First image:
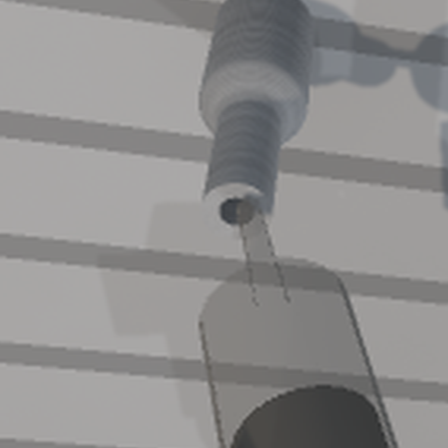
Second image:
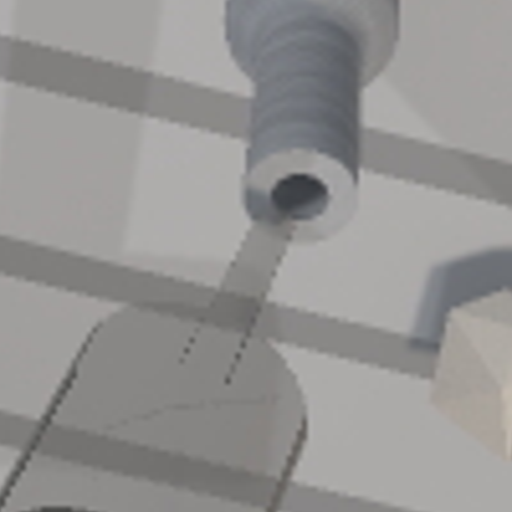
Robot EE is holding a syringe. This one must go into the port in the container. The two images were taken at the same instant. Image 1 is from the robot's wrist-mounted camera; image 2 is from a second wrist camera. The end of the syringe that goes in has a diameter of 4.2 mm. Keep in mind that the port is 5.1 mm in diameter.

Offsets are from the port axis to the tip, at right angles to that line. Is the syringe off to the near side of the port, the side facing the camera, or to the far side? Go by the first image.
near

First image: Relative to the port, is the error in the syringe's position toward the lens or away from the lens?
Toward the lens

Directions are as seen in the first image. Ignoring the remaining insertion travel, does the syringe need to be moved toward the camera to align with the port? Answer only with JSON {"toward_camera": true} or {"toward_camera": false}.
{"toward_camera": false}

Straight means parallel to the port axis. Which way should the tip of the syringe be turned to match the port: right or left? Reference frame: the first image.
Right

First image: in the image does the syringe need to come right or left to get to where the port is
left

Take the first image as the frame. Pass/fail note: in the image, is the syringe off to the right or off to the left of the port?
Off to the right

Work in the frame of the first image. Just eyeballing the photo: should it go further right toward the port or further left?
It should go further left.
